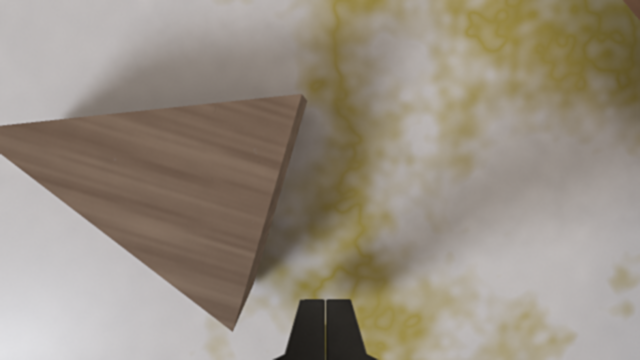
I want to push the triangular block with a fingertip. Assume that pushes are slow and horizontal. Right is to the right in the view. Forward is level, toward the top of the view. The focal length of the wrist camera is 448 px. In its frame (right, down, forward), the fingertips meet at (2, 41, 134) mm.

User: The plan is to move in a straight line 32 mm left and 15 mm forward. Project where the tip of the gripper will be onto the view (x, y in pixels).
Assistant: (218, 266)

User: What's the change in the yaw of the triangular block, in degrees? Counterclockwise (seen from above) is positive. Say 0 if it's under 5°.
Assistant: -25

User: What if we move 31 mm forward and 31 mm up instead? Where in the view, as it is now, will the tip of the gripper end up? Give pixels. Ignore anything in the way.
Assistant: (325, 240)

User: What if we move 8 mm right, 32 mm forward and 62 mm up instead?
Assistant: (379, 289)

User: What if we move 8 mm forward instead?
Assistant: (325, 290)
